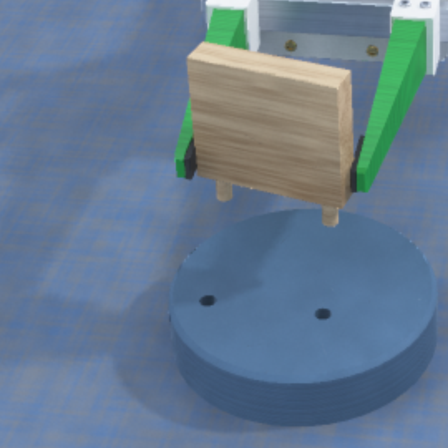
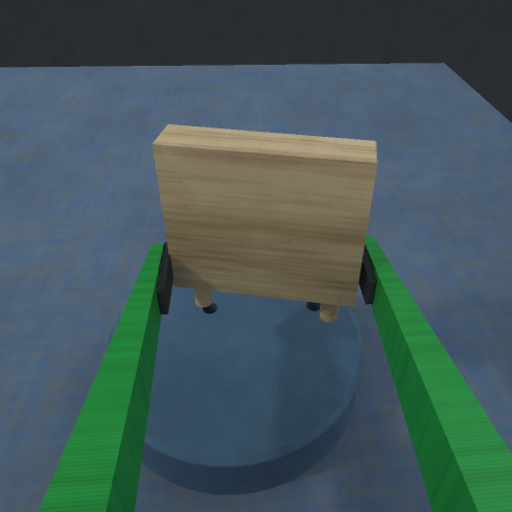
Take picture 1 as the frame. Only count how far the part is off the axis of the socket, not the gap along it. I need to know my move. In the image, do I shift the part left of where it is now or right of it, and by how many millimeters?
Left of it, 6.1 mm
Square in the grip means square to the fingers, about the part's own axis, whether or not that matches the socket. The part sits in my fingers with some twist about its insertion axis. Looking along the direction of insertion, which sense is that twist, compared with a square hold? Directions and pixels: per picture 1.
Clockwise
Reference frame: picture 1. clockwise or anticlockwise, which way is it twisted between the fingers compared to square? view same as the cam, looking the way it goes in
clockwise
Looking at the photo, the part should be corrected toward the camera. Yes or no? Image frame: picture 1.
Yes
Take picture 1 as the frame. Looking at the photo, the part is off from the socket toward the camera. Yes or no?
No
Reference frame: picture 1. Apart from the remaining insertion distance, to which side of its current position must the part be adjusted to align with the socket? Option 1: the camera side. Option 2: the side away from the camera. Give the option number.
1
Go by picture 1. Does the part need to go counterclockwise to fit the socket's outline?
Yes
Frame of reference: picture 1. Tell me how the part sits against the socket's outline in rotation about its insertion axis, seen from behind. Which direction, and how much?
Clockwise, 11 degrees
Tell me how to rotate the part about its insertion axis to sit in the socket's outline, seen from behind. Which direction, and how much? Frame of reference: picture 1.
Counterclockwise, 11 degrees
